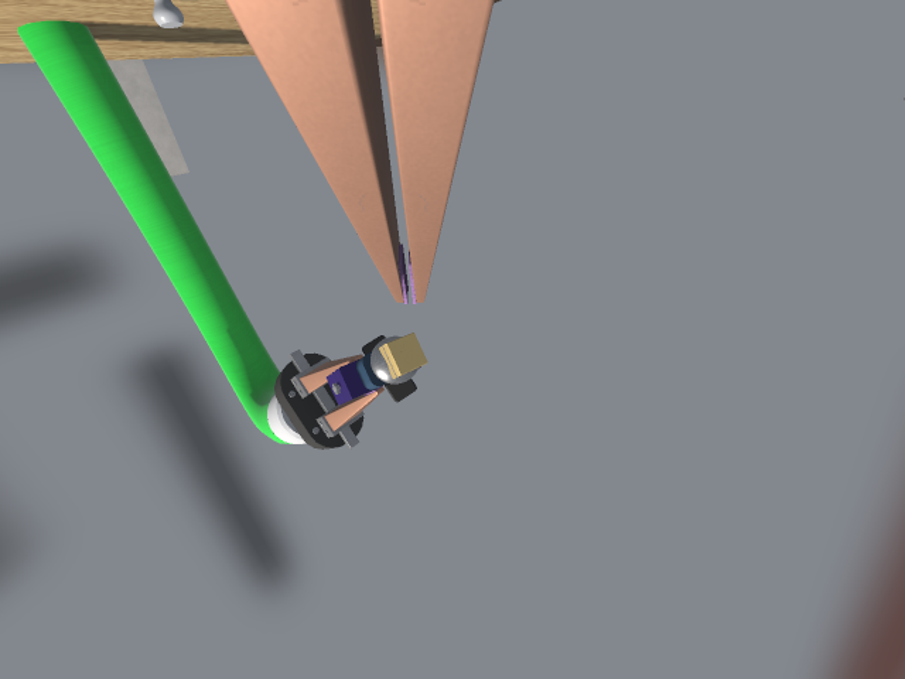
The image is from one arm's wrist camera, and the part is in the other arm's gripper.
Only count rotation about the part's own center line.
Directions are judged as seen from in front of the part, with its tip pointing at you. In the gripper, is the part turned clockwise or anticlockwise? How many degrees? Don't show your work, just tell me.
9 deg clockwise

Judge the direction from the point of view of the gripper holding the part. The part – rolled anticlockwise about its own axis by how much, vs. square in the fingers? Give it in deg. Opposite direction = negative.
9
